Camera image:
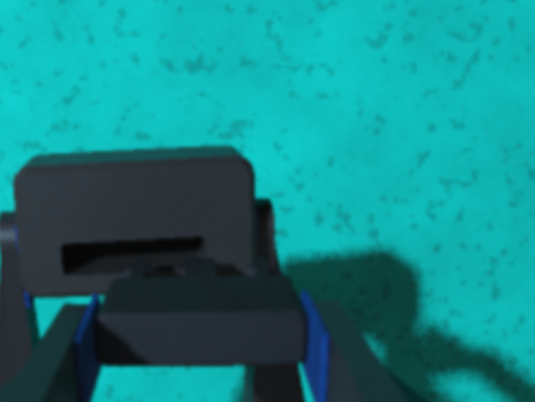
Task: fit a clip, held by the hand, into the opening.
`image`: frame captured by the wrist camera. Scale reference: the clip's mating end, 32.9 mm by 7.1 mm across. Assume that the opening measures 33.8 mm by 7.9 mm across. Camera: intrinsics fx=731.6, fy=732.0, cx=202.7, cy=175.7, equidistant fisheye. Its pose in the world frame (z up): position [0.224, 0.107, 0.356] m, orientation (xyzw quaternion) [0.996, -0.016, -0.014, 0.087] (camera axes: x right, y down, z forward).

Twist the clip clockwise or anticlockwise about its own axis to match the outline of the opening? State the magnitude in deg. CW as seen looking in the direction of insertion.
anticlockwise, 1 degree

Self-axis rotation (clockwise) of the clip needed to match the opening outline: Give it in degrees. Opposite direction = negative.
-1

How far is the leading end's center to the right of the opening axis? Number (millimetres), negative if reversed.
+14.5

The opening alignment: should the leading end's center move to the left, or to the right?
left

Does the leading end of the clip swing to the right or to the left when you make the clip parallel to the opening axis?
left

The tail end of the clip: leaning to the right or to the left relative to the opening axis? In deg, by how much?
left, 5 degrees

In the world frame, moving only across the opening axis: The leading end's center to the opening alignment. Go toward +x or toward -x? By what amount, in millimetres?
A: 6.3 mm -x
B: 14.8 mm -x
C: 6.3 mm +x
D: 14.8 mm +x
B

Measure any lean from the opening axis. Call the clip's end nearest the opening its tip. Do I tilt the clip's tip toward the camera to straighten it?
Yes.

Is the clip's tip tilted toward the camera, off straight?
No.

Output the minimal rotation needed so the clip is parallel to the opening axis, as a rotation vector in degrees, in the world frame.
[1, 5, 0]

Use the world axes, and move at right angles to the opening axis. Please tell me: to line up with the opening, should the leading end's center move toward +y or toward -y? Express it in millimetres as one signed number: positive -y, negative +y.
-2.8

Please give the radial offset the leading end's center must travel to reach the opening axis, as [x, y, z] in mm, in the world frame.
[-14.8, 2.8, 1.8]

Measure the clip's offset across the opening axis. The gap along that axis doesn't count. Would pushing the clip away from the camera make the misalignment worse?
Yes

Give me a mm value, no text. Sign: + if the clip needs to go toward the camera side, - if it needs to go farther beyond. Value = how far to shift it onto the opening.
4.6

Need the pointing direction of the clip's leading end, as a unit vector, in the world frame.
[-0.03, -0.02, -1.00]

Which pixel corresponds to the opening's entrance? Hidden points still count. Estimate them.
(133, 256)

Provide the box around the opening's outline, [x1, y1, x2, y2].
[59, 235, 206, 276]

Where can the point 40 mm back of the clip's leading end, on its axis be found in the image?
(201, 336)

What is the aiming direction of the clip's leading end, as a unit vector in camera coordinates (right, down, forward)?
[-0.01, -0.15, 0.99]

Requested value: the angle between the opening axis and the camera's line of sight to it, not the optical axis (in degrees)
16 degrees

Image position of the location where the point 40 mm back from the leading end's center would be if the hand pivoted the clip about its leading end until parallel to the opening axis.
(221, 339)

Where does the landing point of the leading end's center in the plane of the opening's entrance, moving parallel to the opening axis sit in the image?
(197, 264)
